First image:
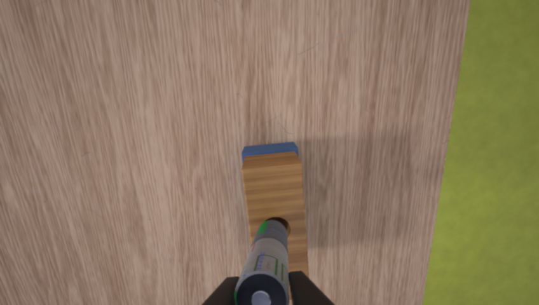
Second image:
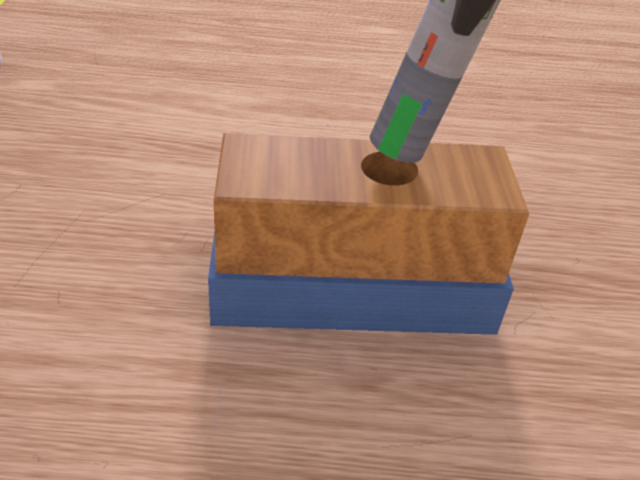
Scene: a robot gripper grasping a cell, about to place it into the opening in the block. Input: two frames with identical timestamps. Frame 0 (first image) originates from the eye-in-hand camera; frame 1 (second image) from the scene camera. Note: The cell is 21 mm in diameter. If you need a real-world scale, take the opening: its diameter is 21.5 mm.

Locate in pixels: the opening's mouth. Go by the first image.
[275, 230]

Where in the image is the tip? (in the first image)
[272, 235]

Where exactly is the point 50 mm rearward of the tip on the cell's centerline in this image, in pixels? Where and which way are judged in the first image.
[265, 272]

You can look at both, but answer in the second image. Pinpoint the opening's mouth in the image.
[389, 167]

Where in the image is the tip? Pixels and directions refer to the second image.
[395, 146]

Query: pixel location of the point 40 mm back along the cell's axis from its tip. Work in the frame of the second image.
[441, 48]

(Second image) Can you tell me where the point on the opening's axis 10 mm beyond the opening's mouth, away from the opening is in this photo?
[393, 145]

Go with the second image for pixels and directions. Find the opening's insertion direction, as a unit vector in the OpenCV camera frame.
[-0.07, 0.75, 0.66]

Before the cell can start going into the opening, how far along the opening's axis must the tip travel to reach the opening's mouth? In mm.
7.7 mm

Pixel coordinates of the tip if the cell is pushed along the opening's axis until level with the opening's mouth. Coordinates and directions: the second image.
[392, 163]

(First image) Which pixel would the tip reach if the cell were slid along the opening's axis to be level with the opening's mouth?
[271, 228]

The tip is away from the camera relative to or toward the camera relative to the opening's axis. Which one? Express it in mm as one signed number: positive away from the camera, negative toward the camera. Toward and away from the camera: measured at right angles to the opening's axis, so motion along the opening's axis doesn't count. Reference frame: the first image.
-1.5

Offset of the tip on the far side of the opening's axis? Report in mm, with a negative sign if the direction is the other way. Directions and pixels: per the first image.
-1.5

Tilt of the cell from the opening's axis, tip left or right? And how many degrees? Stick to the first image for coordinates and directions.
Right, 4.4°

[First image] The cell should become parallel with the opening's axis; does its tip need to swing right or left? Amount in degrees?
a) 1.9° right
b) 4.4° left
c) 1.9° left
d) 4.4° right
b

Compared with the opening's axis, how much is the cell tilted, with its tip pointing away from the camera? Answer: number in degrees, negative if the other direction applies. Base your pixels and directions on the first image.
15.1

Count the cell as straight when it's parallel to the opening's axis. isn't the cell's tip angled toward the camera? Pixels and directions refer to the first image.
no

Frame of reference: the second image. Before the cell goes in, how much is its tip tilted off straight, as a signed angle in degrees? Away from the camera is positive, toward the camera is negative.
-7.2°
